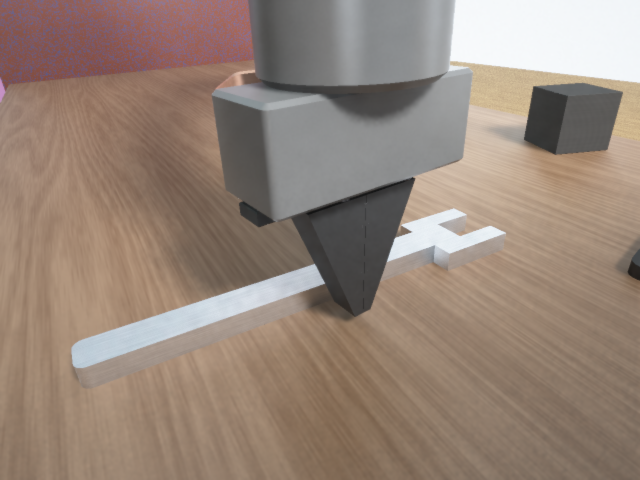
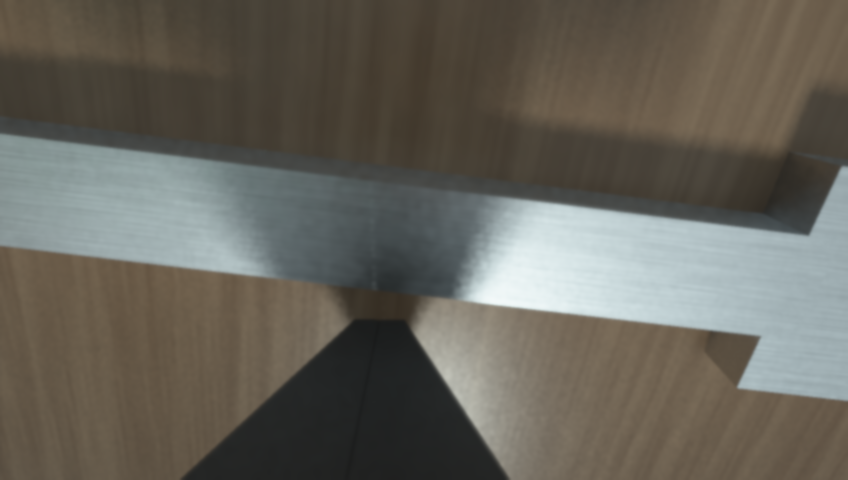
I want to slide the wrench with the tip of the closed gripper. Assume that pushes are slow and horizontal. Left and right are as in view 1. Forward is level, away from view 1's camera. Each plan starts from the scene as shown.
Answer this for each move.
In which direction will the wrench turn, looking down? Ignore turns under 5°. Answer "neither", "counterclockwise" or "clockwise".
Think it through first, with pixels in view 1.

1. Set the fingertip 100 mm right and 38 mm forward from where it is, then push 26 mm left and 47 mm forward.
Center of mass: (335, 277)
Path: (522, 261) to (454, 226)
Looking along the push, its line passes 99 mm right of the center of mass.
Pushing on the right turns it counterclockwise.
Answer: counterclockwise

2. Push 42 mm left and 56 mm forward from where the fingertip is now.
Center of mass: (335, 277)
Path: (352, 306) to (278, 253)
Looking along the push, its line passes 10 mm left of the center of mass.
Pushing on the left turns it clockwise.
Answer: clockwise

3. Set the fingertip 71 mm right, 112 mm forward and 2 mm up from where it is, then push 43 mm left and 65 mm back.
Center of mass: (335, 277)
Path: (441, 207) to (395, 254)
Looking along the push, its line passes 19 mm left of the center of mass.
Pushing on the left turns it clockwise.
Answer: clockwise

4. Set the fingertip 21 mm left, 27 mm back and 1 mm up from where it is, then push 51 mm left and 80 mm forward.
Center of mass: (335, 277)
Path: (310, 342) to (228, 256)
Looking along the push, its line passes 40 mm left of the center of mass.
Pushing on the left turns it clockwise.
Answer: clockwise

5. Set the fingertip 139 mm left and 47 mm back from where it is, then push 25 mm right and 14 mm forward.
Center of mass: (335, 277)
Path: (25, 386) to (99, 360)
The line of the push goes through the center of mass.
That leaves almost no lever to turn it.
Answer: neither
